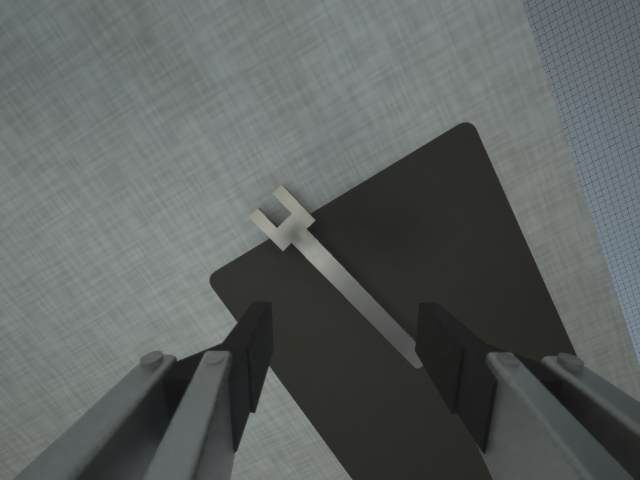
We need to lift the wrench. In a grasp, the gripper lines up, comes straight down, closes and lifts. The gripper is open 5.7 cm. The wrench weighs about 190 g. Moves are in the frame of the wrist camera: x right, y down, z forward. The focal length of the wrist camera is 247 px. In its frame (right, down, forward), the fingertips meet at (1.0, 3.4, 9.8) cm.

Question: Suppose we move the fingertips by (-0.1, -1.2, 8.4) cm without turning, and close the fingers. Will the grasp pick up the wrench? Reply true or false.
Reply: true

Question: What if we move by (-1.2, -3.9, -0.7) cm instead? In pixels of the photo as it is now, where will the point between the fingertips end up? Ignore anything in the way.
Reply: (314, 227)

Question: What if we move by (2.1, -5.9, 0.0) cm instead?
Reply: (397, 179)

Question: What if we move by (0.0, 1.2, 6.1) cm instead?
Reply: (335, 311)

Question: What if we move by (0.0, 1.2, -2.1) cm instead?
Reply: (351, 390)
